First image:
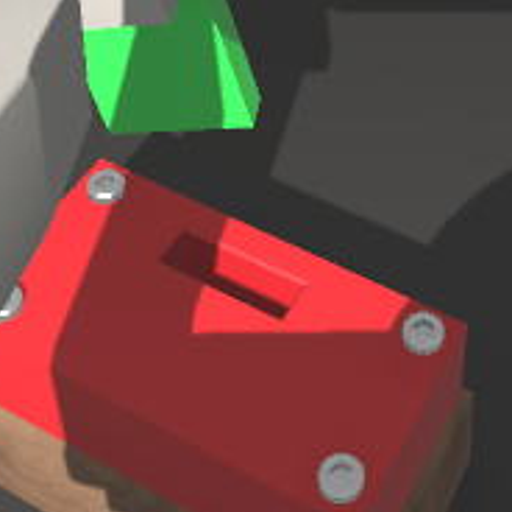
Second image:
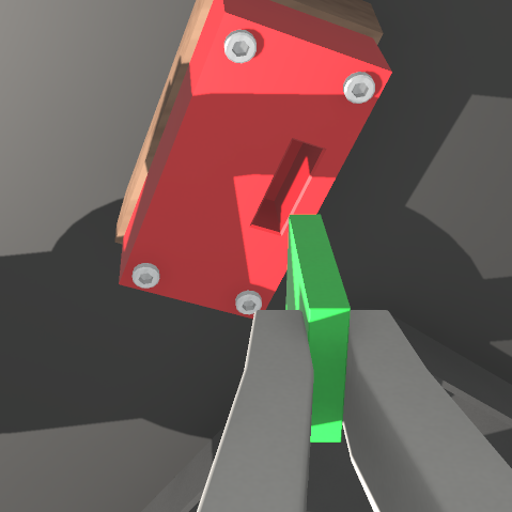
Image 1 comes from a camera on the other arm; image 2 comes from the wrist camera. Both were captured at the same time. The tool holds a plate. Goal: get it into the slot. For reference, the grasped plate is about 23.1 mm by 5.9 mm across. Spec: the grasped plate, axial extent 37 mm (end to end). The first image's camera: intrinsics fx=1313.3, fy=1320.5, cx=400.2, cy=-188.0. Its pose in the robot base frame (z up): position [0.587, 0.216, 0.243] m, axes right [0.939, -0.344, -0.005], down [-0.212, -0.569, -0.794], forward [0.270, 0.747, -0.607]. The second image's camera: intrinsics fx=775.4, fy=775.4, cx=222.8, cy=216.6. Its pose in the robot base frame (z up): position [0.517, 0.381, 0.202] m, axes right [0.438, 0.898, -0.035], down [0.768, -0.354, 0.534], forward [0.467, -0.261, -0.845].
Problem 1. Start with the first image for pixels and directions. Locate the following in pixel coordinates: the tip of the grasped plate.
(185, 116)
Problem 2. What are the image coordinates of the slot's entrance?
(230, 271)
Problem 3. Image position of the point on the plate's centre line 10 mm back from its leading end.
(167, 71)
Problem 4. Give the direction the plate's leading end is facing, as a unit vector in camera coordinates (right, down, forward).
[0.19, 0.81, 0.55]
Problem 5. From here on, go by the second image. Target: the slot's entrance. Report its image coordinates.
(286, 189)
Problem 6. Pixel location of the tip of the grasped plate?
(302, 270)
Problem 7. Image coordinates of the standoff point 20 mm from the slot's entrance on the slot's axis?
(297, 238)
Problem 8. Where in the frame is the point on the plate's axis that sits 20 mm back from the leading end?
(313, 321)
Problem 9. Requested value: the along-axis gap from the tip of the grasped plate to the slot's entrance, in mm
37.7
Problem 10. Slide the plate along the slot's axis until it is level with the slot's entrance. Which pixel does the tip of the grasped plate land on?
(280, 169)
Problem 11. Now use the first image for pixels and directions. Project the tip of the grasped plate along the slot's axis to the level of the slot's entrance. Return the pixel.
(197, 276)
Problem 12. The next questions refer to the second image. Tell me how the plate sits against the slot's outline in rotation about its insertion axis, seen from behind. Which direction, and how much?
Counterclockwise, 21 degrees
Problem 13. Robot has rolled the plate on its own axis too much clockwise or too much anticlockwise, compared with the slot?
anticlockwise
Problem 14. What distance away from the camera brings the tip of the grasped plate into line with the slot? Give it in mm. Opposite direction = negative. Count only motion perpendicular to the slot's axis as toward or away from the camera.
5.7
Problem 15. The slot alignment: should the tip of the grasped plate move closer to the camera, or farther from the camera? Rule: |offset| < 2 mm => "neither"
Farther
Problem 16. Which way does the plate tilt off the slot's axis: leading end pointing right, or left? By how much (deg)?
0°
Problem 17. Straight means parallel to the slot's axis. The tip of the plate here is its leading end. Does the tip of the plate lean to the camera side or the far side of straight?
It leans to the far side, by 13°.
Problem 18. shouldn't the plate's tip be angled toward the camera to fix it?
yes
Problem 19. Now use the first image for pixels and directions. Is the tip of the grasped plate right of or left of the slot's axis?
Left
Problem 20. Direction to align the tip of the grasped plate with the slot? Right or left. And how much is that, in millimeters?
5.7 mm right
